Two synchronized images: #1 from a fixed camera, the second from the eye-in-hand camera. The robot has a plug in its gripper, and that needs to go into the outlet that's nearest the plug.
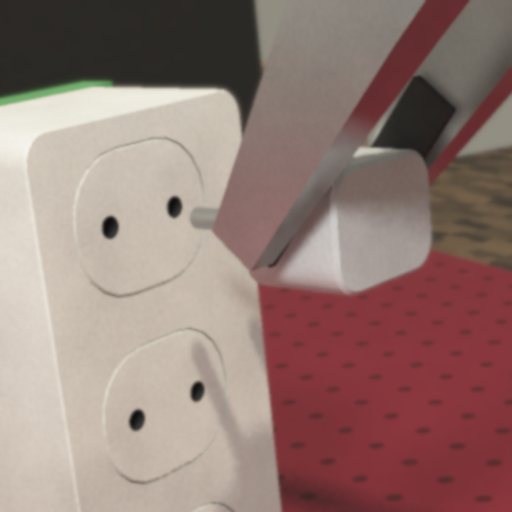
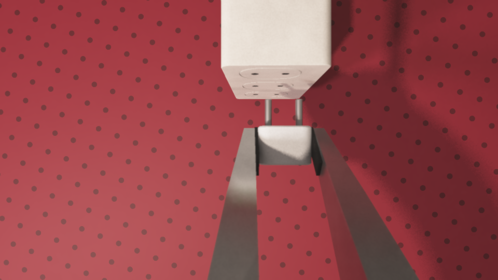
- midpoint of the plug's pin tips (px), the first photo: [226, 208]
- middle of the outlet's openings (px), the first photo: [143, 216]
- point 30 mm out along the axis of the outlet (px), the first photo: [253, 227]
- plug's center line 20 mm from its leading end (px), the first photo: [303, 214]
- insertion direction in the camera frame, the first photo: [-0.81, -0.13, 0.57]
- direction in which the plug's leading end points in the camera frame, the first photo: [-0.81, -0.13, 0.57]
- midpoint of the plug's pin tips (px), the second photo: [283, 99]
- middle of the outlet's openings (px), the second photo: [270, 73]
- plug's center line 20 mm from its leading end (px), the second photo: [283, 131]
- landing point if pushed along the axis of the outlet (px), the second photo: [283, 73]
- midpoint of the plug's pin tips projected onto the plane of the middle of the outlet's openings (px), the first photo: [169, 203]
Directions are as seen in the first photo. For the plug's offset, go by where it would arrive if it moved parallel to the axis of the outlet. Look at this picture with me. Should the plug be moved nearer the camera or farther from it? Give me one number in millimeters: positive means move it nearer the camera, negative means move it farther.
+7.6 mm
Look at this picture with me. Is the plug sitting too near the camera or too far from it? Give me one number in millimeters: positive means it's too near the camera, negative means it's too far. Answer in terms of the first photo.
-7.6 mm
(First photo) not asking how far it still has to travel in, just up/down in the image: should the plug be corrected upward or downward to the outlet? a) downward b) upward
a
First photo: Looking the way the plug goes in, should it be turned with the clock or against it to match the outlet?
Against it
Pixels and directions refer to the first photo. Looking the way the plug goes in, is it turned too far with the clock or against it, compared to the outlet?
With it
